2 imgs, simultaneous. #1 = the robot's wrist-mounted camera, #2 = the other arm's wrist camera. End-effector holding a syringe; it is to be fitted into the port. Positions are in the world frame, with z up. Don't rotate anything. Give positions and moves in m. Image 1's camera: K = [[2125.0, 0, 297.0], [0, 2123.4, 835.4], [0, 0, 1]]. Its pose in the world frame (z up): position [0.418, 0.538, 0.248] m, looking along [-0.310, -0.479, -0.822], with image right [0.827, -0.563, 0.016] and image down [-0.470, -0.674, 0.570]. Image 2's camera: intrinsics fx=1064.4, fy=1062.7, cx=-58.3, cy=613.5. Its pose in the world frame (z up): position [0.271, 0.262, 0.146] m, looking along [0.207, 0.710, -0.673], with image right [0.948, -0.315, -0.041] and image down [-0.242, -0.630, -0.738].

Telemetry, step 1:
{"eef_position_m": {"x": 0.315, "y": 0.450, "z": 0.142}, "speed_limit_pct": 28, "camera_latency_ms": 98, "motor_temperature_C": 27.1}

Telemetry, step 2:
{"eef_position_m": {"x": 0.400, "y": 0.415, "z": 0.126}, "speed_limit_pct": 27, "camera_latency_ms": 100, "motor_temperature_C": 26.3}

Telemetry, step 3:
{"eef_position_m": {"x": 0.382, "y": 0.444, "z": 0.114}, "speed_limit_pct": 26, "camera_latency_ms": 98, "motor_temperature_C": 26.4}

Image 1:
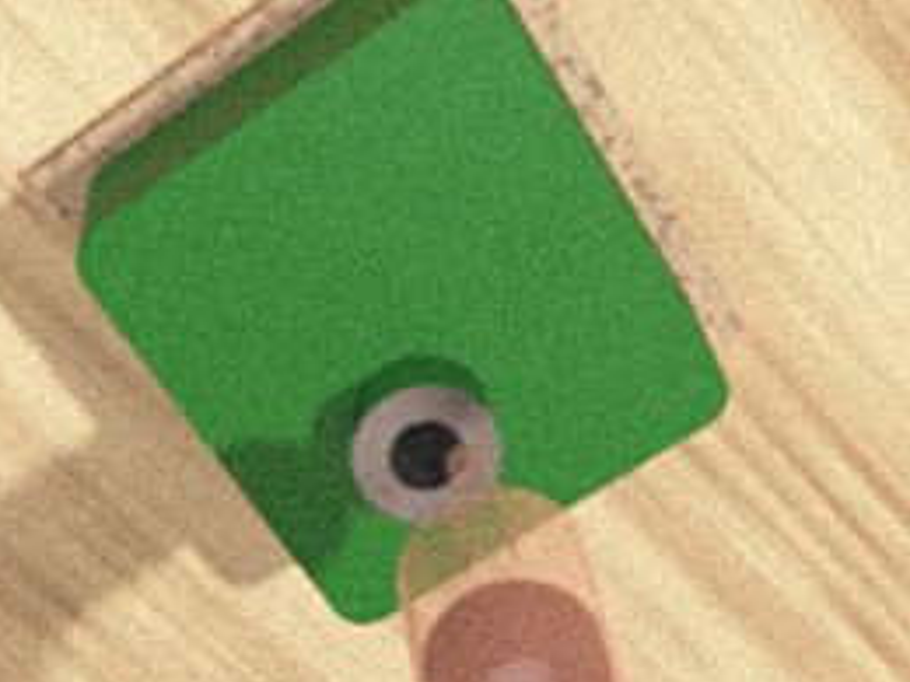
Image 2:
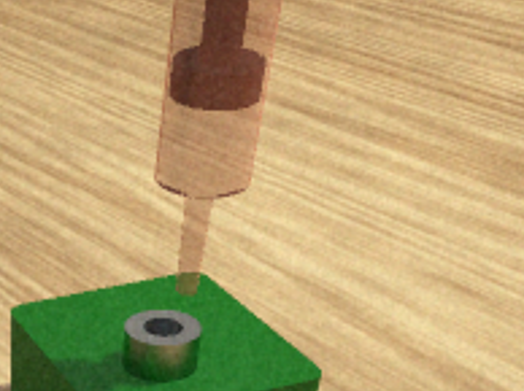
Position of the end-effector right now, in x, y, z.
{"x": 0.382, "y": 0.444, "z": 0.114}
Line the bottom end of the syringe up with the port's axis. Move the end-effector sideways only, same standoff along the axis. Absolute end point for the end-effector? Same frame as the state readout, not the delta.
{"x": 0.377, "y": 0.444, "z": 0.114}
